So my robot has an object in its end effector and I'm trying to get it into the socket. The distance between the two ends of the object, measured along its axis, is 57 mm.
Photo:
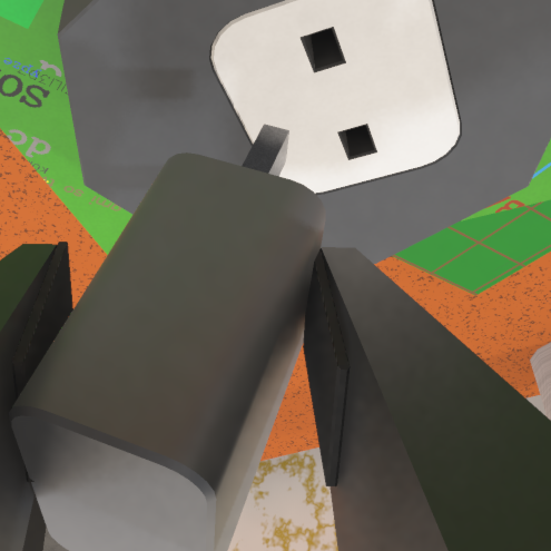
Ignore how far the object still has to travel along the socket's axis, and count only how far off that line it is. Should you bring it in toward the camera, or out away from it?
In toward the camera
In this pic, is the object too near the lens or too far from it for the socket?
Too far
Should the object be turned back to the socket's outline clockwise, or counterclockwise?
counterclockwise
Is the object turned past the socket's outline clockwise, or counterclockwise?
clockwise
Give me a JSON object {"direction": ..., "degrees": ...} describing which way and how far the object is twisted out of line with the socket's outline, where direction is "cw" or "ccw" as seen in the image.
{"direction": "cw", "degrees": 22.5}
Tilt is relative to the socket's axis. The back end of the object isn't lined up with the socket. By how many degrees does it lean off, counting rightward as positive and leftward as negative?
-20.3°
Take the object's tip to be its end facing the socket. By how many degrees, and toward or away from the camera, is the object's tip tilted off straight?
7.2 degrees, away from the camera.
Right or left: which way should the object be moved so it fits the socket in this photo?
right
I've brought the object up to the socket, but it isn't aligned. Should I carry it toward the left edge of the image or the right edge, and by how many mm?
The right edge, 13.2 mm
